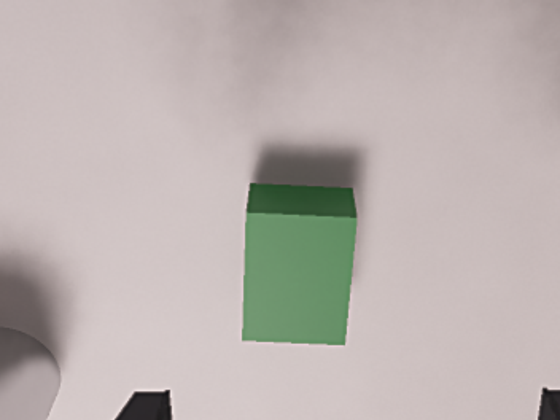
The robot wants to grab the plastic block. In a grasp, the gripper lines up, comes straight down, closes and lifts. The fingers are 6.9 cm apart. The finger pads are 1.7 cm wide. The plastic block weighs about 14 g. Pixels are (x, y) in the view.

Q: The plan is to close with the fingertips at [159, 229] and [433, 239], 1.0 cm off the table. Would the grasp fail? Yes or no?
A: No
